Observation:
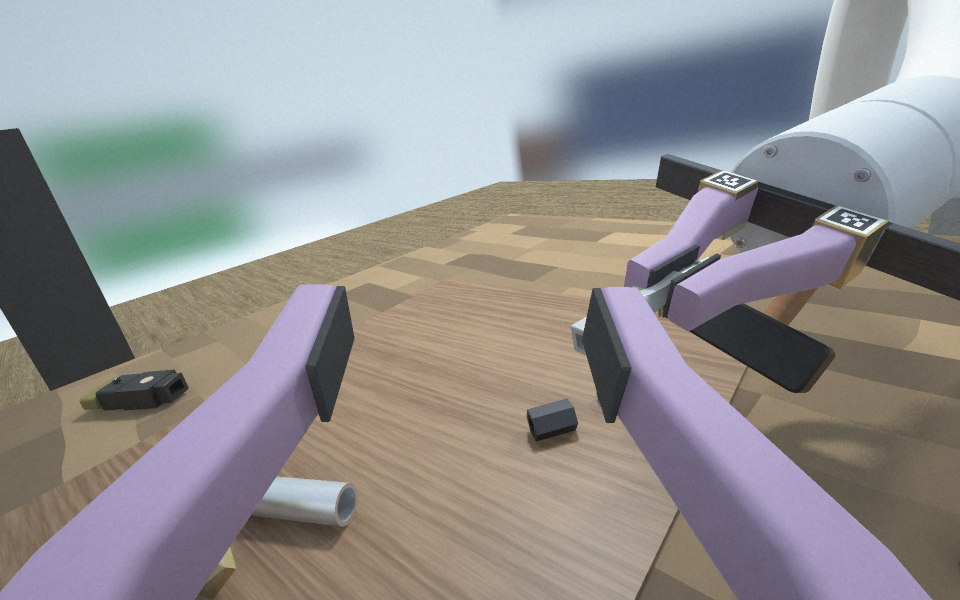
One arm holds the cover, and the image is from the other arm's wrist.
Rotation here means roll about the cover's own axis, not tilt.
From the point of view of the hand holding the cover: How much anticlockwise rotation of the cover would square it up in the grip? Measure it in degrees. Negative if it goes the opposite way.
16.2
